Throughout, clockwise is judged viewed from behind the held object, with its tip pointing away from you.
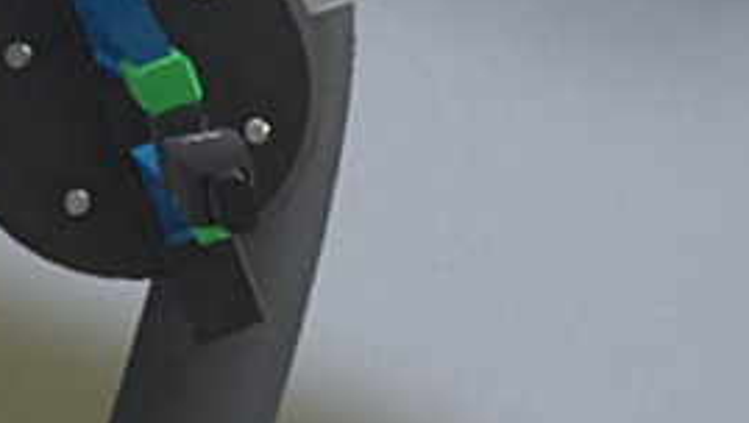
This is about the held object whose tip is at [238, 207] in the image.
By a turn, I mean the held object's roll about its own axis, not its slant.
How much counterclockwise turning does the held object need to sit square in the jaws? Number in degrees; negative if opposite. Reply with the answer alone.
-10.8
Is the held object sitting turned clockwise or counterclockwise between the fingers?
counterclockwise
